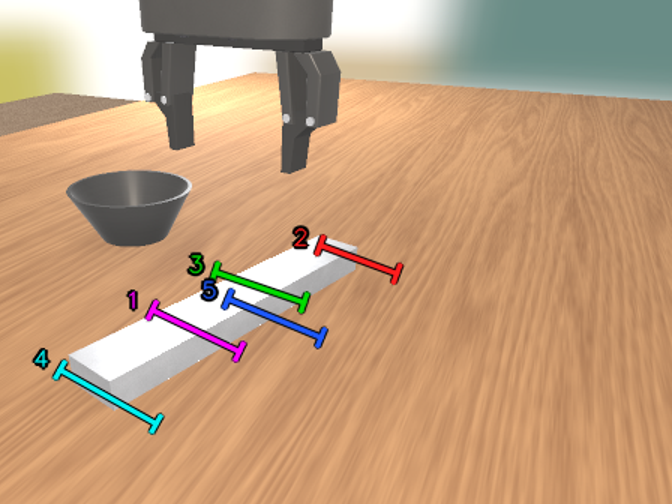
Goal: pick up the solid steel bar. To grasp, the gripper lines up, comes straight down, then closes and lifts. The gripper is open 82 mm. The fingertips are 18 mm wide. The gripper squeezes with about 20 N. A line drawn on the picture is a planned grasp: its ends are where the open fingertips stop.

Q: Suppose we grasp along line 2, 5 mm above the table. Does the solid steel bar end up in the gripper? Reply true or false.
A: false
